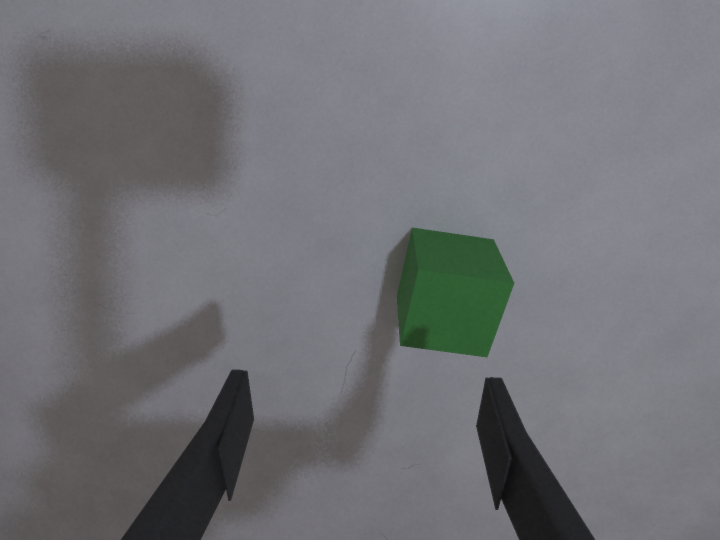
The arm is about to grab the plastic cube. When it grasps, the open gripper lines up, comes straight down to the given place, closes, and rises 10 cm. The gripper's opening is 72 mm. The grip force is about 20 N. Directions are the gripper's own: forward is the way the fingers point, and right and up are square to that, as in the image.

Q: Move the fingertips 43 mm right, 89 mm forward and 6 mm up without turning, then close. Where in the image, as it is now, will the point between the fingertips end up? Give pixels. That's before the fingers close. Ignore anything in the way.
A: (460, 251)

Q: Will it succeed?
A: Yes.

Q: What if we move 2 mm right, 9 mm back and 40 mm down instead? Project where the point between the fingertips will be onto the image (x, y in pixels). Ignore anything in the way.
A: (368, 503)

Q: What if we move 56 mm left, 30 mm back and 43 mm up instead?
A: (111, 348)

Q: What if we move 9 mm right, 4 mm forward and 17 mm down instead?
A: (389, 427)

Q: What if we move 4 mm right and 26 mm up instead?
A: (381, 333)

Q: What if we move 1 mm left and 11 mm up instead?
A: (364, 371)

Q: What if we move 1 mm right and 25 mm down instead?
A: (366, 451)

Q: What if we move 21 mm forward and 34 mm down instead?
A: (364, 423)
